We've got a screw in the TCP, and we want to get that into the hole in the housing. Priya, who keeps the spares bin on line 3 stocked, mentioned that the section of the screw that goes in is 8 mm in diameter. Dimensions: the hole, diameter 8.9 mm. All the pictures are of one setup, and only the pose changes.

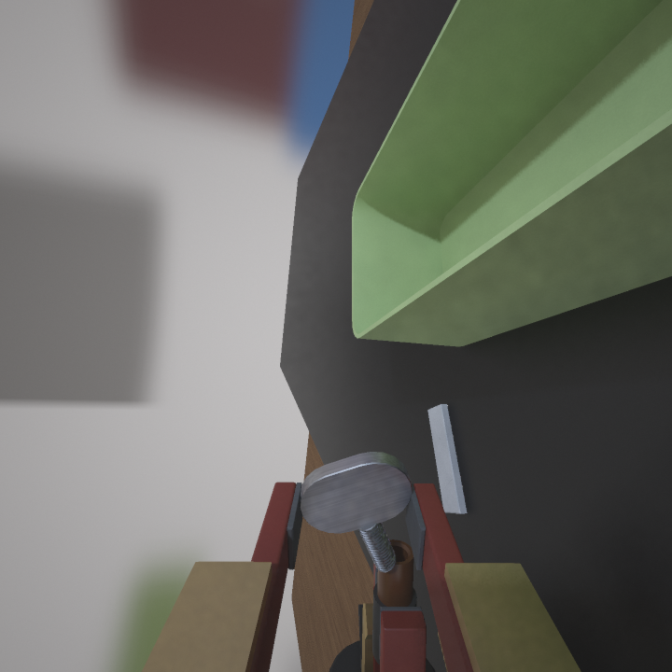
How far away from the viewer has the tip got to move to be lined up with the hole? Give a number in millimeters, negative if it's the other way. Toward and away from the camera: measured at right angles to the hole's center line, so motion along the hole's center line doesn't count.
+7.9
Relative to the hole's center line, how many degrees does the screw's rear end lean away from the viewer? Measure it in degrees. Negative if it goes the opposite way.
-22.3
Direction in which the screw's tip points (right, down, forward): [0.32, 0.87, 0.36]

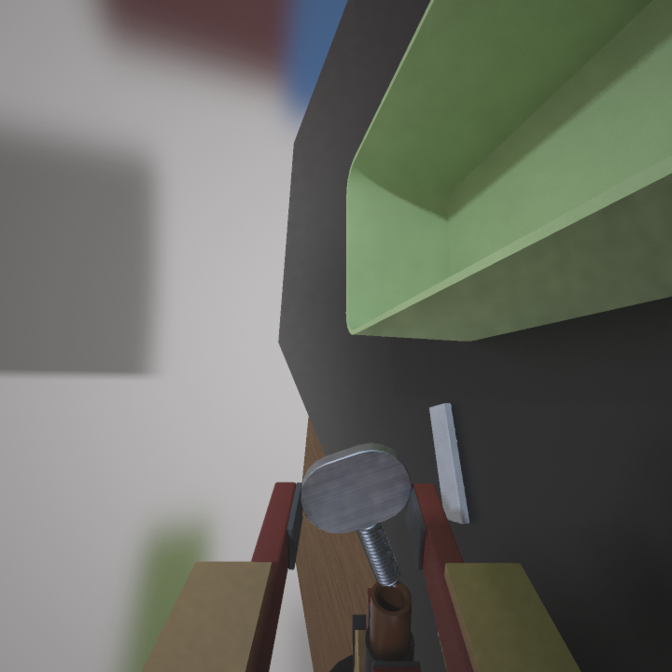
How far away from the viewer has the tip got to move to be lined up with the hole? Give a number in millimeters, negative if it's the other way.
-3.0
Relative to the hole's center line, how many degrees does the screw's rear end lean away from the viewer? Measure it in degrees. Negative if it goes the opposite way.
-4.3
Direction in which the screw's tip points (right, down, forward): [0.34, 0.93, 0.14]

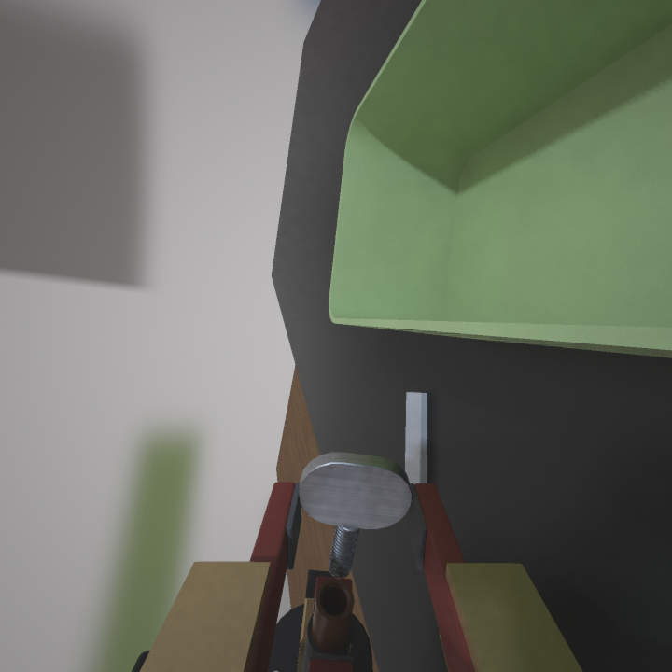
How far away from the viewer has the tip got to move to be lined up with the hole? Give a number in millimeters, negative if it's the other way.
-4.4
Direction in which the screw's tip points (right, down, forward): [-0.16, 0.93, 0.32]

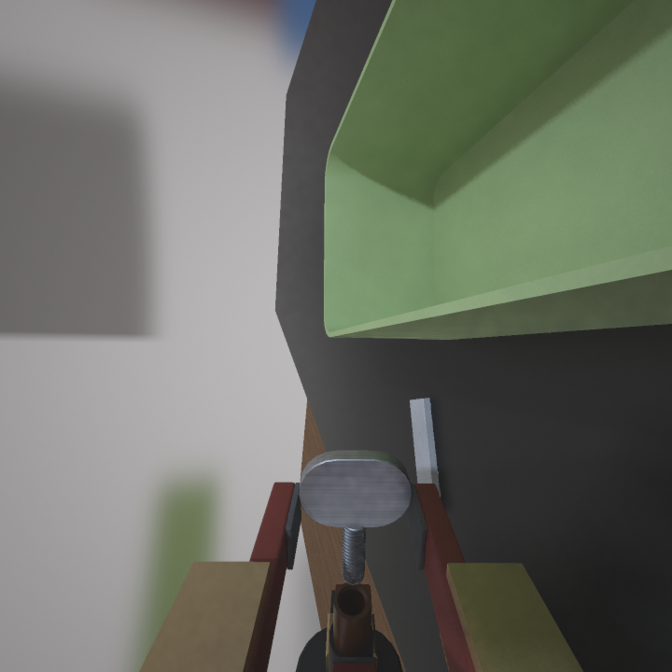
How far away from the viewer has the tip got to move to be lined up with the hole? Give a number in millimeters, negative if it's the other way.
0.0
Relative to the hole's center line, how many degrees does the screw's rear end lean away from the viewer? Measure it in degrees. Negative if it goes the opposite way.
0.0
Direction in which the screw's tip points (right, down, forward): [-0.02, 0.97, 0.24]

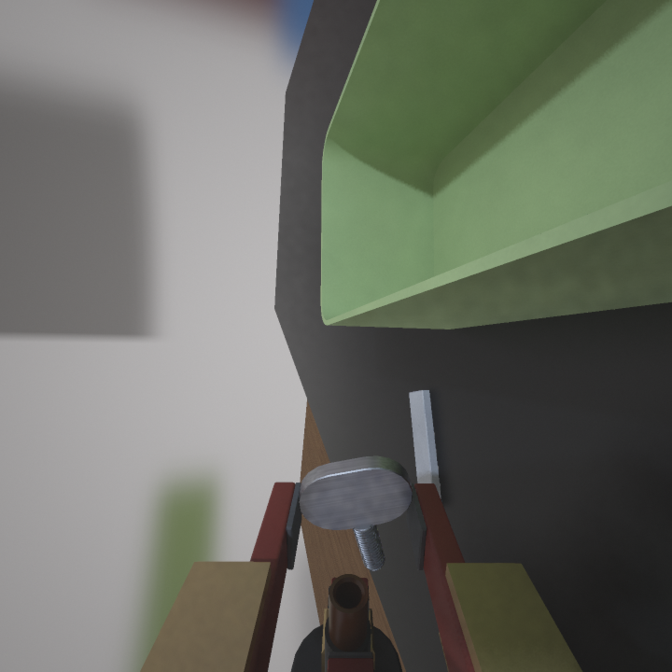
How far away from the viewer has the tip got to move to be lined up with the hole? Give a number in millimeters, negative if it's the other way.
-8.2
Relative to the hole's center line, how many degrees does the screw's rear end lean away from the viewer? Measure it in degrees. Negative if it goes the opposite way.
-11.9
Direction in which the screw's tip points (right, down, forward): [0.21, 0.89, 0.41]

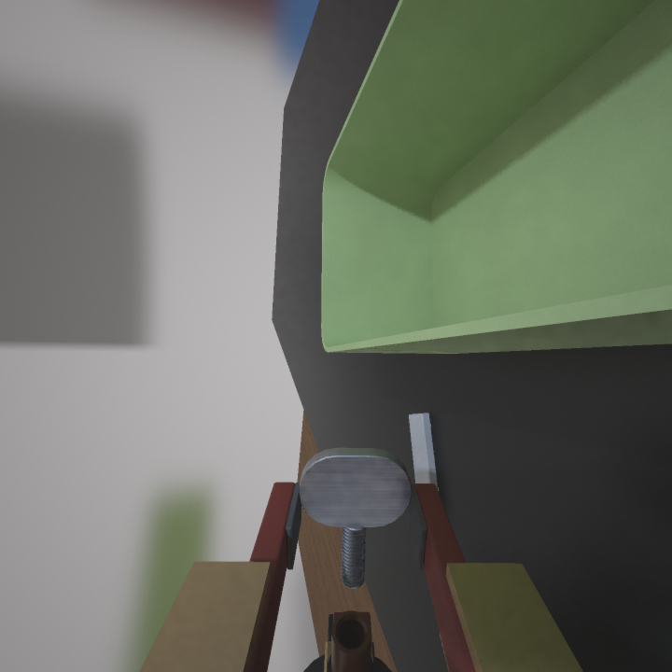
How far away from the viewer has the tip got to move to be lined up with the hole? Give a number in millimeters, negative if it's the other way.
-4.3
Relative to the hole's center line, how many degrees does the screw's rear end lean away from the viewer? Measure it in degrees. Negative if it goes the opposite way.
+2.6
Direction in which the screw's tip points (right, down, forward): [-0.02, 0.98, 0.17]
